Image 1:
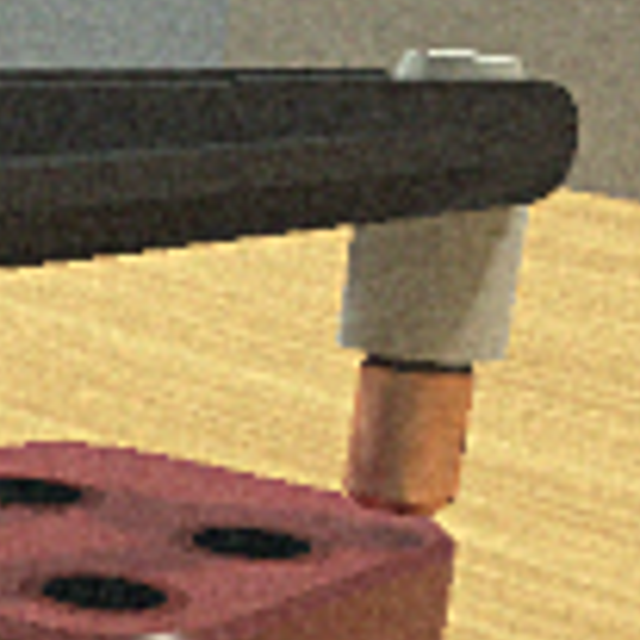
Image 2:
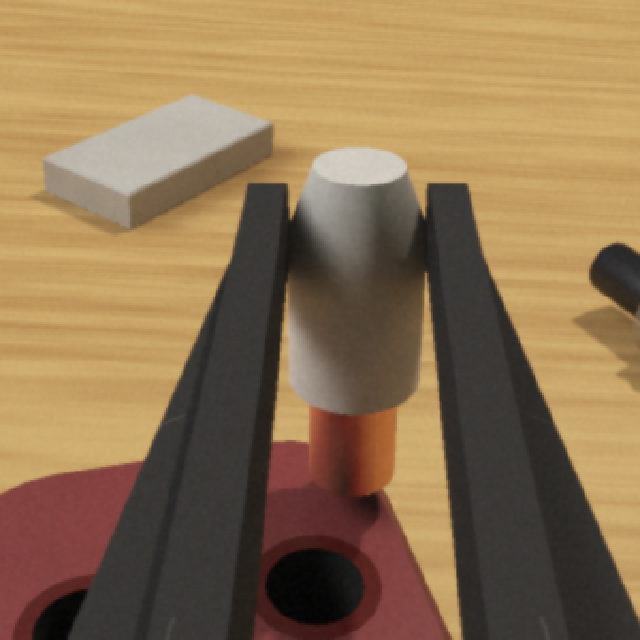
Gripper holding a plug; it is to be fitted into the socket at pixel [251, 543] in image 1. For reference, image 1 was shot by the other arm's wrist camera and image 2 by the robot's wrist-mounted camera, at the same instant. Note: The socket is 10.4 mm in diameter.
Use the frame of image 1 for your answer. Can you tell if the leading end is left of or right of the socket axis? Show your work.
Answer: Leading end at (397,507), socket at (251,543)
Gap along the axis ≈ 2.7 mm
Pushed straight in, it lands at (393,536)
Its miss has a component of 140.0 px right
Scale that way ≈ 11.74 px/mm
Offset = 140.0 / 11.74 = 11.9 mm
=> right

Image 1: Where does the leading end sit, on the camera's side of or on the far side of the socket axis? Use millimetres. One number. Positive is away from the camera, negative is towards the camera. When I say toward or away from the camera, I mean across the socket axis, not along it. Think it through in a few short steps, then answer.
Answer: Image 1: leading end at (397,507), socket at (251,543)
Image 2: leading end at (351,477), socket at (315,585)
Let g be the gap along the axis, d the offset away from image 1's camera, and s the offset to the right in image 1
s ≈ 11.9 mm
In image 1 it looks 4.4 mm out along the axis: 0.97 g + 0.25 d - 0.01 s = 4.4
In image 2 it looks 3.4 mm across the axis (right is positive): -0.71 d + 0.71 s = 3.4
Solving: g = 2.8 mm, d = 7.1 mm
=> 7.1

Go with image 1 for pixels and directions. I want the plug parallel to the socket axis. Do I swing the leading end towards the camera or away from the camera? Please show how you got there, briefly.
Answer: If it were straight, the plug would be seen about 76° from end-on
It's seen about 80° from end-on
Its top leans 80 - 76 = 4° away from the camera, so its leading end points towards the camera
=> away
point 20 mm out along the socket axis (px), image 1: (278,317)
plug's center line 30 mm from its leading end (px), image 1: (447,163)
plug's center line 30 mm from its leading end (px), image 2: (357,245)
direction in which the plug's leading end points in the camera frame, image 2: [-0.02, 0.91, 0.42]
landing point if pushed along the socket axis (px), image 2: (350,495)

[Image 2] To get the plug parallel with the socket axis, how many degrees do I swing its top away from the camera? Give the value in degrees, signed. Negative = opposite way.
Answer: -3

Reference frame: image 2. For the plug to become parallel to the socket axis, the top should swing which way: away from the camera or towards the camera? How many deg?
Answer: towards, 3°
